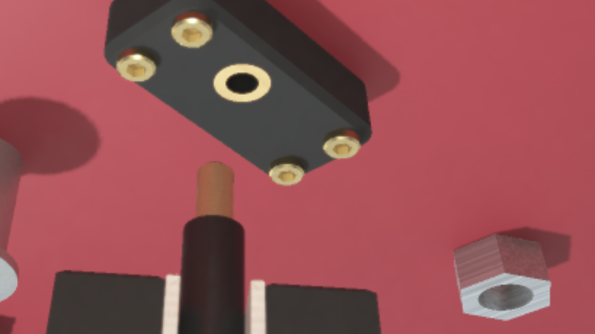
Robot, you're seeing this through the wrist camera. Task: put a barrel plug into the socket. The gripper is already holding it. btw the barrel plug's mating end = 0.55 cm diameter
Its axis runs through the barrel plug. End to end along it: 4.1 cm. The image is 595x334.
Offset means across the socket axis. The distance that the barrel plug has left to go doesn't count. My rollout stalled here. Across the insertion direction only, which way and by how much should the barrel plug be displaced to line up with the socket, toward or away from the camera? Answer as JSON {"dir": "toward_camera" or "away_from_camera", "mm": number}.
{"dir": "away_from_camera", "mm": 6.2}
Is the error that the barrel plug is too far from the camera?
No
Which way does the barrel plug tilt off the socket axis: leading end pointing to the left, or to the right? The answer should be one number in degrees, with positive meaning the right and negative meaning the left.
1
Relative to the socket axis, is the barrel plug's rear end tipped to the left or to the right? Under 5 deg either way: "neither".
neither
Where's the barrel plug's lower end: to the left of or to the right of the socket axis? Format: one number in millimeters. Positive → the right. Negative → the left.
-4.3
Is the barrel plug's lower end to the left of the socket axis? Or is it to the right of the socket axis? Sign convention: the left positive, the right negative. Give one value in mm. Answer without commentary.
4.3
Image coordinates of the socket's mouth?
[242, 83]
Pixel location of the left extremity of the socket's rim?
[225, 83]
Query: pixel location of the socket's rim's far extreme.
[242, 94]
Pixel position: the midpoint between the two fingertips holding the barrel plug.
[211, 311]
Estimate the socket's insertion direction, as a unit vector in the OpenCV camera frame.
[0.04, -0.70, 0.71]
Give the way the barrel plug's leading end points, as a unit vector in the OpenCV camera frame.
[0.06, -0.70, 0.71]
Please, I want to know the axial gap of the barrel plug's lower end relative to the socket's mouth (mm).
22.6
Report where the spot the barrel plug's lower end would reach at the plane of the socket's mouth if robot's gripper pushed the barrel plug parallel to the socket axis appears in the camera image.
[216, 59]
